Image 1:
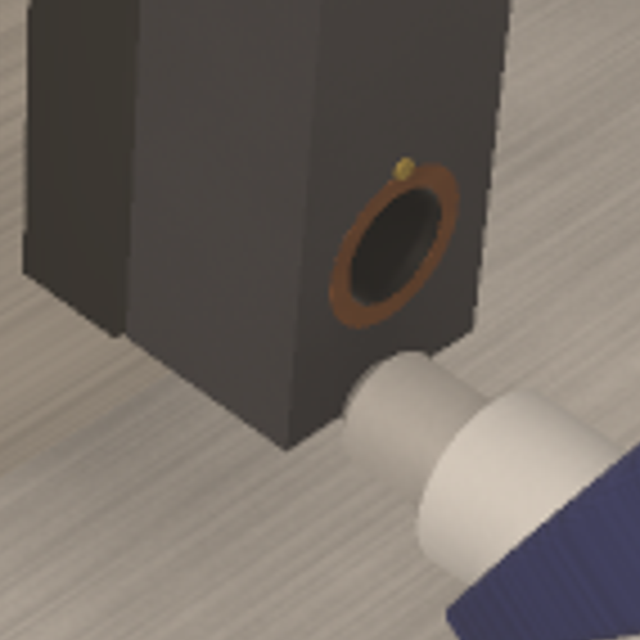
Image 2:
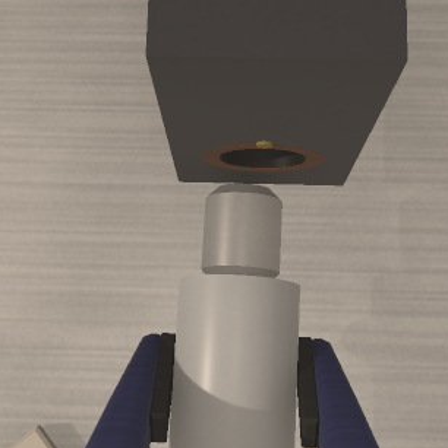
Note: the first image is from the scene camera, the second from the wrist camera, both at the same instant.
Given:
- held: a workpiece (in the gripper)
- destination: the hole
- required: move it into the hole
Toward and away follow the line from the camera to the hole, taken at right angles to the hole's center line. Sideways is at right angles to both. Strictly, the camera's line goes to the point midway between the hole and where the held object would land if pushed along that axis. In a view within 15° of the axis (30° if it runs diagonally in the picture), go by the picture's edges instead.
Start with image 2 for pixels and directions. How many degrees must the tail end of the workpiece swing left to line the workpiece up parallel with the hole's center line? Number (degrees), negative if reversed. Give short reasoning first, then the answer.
Tip at [244, 189]
30 mm back along its center line: [233, 397]
If it were straight, that would be at [240, 397]
The difference has a component of 6.2 px left
At about 7.1 px/mm, that's 6.2 / 7.1 = 0.9 mm
Its tail end leans asin(0.9 / 30) = 2° that way, so its tip points right
So: -2

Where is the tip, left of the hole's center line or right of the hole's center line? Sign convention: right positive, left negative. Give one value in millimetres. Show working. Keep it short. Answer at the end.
Tip at [244, 189], hole at [262, 158]
Gap along the axis ≈ 1.2 mm
Pushed straight in, it lands at [244, 181]
Its miss has a component of 17.6 px left
Scale that way ≈ 7.07 px/mm
Offset = 17.6 / 7.07 = 2.5 mm
So: -2.5

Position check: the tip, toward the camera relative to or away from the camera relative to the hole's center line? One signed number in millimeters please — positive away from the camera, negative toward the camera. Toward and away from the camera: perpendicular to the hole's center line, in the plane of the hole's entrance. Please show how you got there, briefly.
Image 2: tip at [244, 189], hole at [262, 158]
Image 1: tip at [374, 397], hole at [394, 246]
Let g be the gap along the axis, d the offset away from image 2's camera, and s the offset to the right in image 2
s ≈ -2.5 mm
In image 2 it looks 4.7 mm out along the axis: 0.97 g + 0.22 d = 4.7
In image 1 it looks 12.3 mm across the axis (down is positive): 0.67 d - 0.74 s = 12.3
Solving: g = 1.3 mm, d = 15.6 mm
So: 15.6

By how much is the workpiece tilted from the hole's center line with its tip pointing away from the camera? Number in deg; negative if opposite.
2
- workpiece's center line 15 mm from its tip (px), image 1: [496, 482]
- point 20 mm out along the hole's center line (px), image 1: [566, 360]
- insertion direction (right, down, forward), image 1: [-0.70, -0.46, 0.55]
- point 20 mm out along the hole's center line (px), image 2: [260, 308]
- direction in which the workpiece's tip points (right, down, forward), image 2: [0.06, -0.96, 0.28]
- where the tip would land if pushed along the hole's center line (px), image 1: [364, 390]
